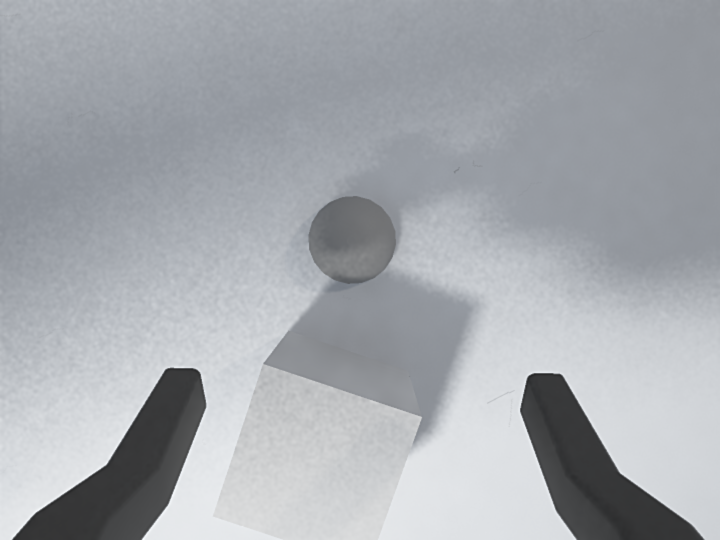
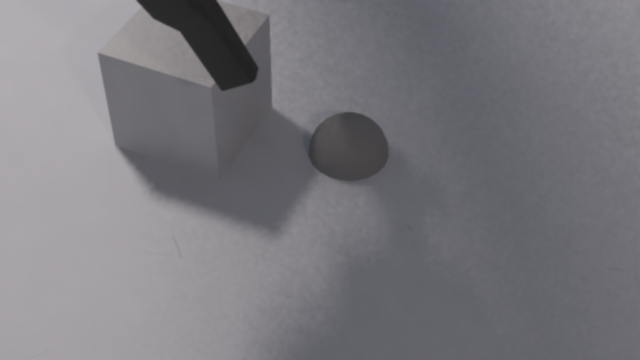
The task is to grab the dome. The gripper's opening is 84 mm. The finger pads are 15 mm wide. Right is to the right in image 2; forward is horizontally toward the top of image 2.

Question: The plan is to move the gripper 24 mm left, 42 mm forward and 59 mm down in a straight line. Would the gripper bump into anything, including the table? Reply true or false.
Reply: true
